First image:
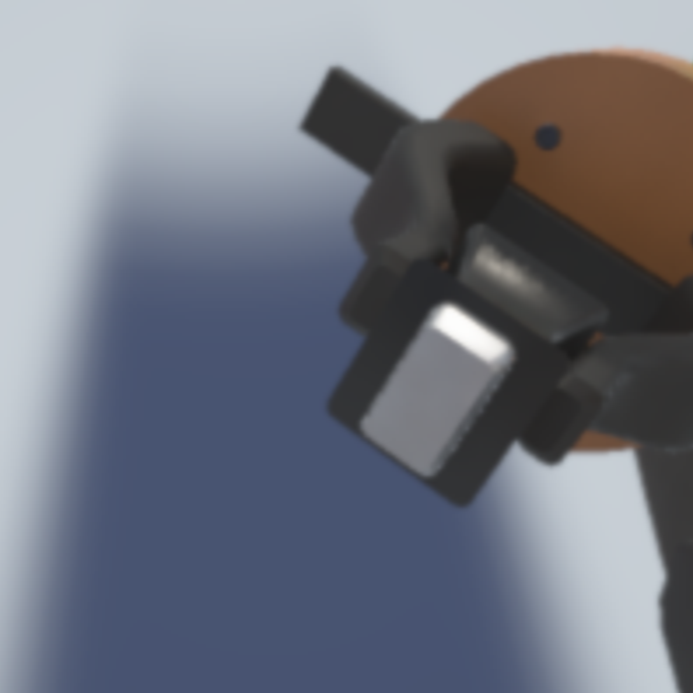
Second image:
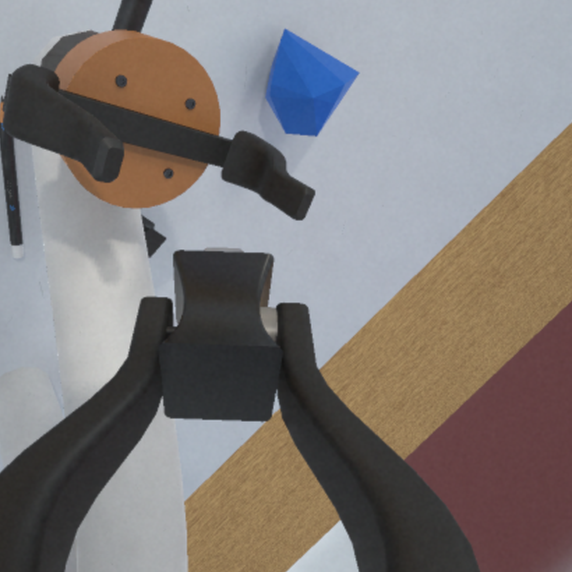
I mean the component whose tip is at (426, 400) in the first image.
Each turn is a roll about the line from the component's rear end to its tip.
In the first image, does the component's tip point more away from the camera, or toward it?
Toward
